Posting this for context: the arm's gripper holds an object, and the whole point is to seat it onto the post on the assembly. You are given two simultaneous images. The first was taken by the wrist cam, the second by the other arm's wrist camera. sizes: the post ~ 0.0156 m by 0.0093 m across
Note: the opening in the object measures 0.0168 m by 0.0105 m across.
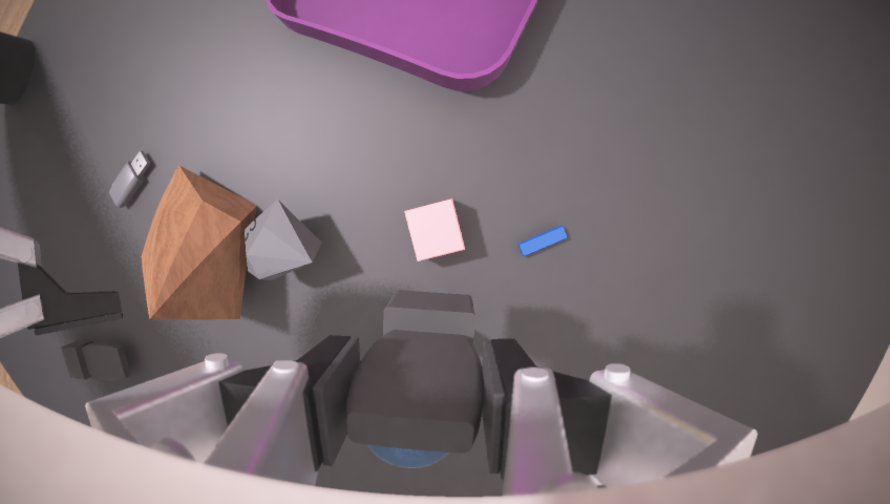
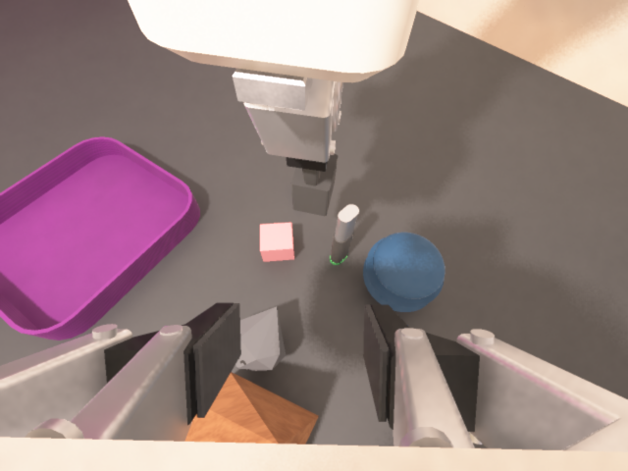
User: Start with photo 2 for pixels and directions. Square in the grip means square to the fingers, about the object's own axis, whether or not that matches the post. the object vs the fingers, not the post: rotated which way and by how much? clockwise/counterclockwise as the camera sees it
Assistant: clockwise, 4°
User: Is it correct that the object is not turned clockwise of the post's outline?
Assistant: Yes
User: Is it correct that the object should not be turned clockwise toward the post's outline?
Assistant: No
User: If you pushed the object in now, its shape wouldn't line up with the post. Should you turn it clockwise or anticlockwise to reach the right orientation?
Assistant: Turn it clockwise.
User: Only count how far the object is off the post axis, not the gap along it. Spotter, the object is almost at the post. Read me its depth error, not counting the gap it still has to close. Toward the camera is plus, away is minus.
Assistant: -2.2 mm
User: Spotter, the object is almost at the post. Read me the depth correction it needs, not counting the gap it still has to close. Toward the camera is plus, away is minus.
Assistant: +2.2 mm
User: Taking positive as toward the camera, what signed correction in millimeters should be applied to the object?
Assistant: +2.2 mm
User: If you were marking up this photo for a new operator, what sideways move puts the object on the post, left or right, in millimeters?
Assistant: Right, 23.1 mm
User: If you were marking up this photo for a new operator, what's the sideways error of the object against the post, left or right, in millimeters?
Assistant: Left, 23.1 mm
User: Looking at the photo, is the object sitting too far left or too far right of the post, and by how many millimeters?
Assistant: Too far left, 23.1 mm
